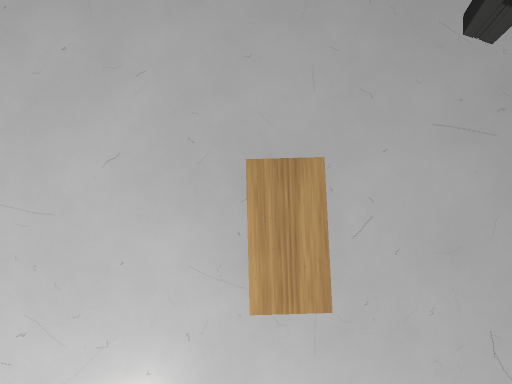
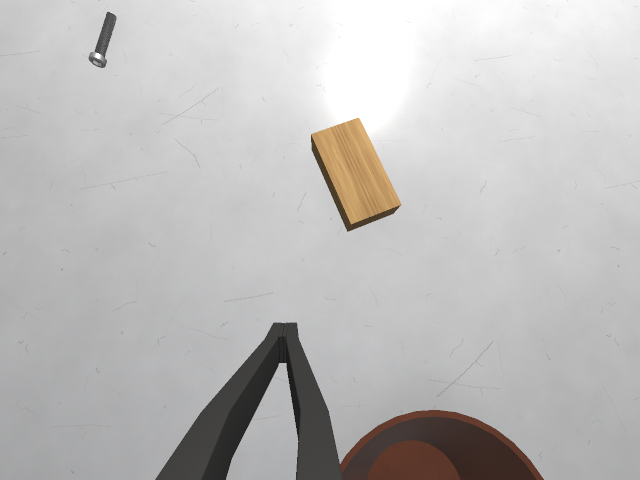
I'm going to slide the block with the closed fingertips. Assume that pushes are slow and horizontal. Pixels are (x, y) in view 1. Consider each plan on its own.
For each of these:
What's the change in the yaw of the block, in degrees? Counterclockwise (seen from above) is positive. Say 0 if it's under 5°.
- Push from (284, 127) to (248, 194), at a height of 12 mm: 22
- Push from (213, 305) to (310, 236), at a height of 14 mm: 46
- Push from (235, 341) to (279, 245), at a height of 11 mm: 0
